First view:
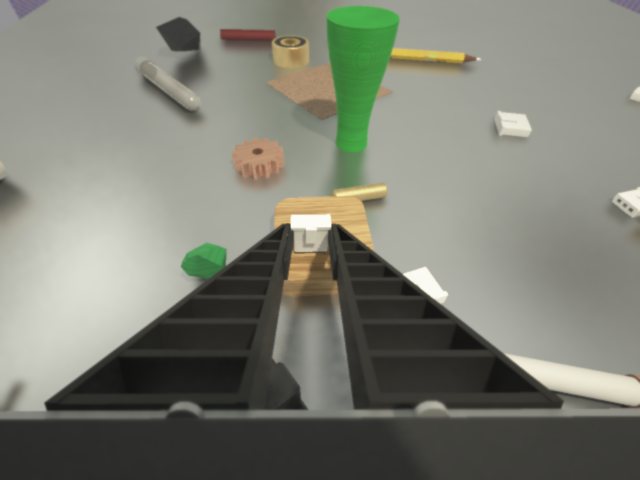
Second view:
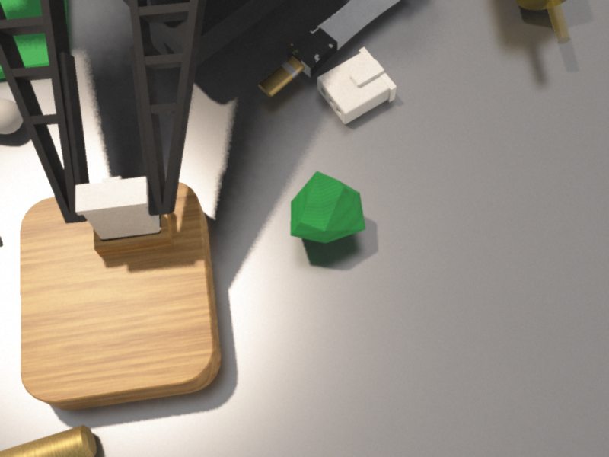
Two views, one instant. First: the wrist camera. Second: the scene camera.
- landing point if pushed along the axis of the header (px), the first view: (310, 247)
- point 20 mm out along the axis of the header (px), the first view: (310, 217)
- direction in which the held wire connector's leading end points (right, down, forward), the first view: [-0.03, 0.63, 0.78]
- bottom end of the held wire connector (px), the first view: (310, 246)
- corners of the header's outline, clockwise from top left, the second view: (99, 217), (159, 208), (161, 233), (100, 242)
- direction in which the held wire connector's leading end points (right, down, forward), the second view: [0.05, 0.41, 0.91]
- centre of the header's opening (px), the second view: (130, 225)
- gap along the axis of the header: 0.4 mm
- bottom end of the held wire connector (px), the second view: (130, 224)
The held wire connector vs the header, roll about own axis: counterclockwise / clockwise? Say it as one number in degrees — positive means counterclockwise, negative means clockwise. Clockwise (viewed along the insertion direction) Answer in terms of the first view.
-1.6
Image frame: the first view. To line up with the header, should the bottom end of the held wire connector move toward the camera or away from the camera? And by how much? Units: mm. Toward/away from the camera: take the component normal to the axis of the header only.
0.0 mm
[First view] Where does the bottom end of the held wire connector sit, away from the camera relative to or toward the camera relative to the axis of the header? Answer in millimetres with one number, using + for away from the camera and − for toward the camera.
0.0
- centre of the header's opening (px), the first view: (310, 247)
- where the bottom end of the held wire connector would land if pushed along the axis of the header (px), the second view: (130, 225)
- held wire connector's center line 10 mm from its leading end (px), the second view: (119, 208)
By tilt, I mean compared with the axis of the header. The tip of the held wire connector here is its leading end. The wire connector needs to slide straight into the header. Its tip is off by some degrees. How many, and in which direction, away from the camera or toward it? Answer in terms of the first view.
2.6 degrees, away from the camera.
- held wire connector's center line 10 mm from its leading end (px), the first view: (310, 232)
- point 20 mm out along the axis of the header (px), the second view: (110, 194)
